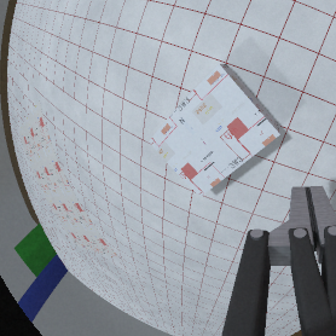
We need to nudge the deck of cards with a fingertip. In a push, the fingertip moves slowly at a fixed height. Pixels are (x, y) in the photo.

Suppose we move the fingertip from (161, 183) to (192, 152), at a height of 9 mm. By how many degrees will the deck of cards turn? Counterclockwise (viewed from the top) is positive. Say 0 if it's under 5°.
0
